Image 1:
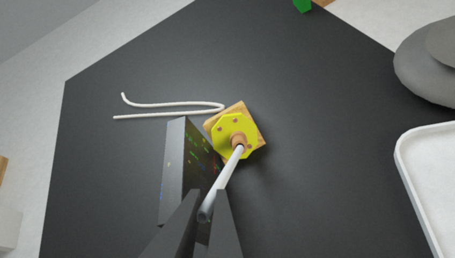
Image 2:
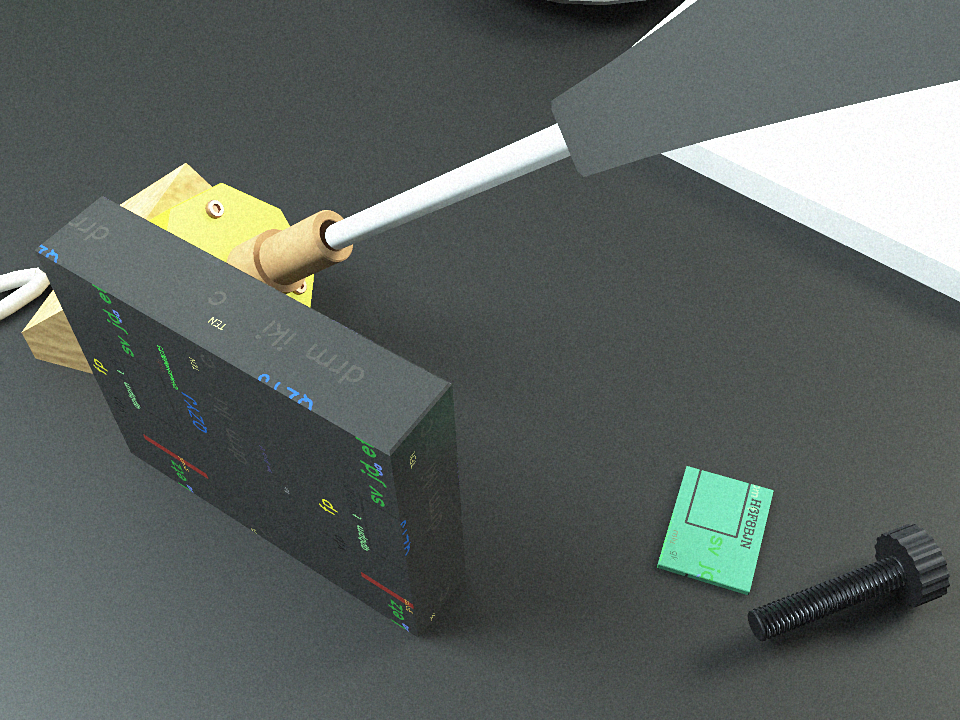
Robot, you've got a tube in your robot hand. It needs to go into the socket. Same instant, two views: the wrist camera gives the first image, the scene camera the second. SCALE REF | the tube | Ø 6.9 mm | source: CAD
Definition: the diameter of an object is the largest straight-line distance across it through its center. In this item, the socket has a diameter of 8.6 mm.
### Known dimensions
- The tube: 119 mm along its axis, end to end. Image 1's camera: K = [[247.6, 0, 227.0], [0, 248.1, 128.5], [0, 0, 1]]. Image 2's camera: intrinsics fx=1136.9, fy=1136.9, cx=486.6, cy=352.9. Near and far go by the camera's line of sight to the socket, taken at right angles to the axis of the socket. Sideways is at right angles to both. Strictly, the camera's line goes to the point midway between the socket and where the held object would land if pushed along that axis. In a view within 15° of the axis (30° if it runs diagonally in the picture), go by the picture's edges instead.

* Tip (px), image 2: [336, 236]

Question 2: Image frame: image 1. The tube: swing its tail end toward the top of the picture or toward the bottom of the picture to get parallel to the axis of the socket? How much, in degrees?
Up, 2°

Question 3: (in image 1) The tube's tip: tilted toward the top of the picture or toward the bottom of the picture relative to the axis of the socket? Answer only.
Up
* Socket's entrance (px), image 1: [239, 147]
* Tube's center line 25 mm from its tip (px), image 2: [385, 215]
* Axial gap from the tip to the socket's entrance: 1 mm

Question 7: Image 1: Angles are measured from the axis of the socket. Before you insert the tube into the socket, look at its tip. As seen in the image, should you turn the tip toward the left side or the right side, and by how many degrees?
The left side, 12 degrees

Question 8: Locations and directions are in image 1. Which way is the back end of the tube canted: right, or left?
It's canted left.
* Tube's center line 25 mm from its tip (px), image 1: [235, 156]
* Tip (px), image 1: [240, 148]
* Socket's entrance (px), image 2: [333, 235]
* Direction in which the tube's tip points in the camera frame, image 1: [0.21, -0.20, 0.96]
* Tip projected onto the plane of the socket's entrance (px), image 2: [334, 237]
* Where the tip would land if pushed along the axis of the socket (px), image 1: [240, 148]

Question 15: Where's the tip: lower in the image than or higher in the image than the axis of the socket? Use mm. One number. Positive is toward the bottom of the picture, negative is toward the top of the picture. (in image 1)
+1
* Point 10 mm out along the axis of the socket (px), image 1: [240, 150]
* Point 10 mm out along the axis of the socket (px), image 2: [356, 223]
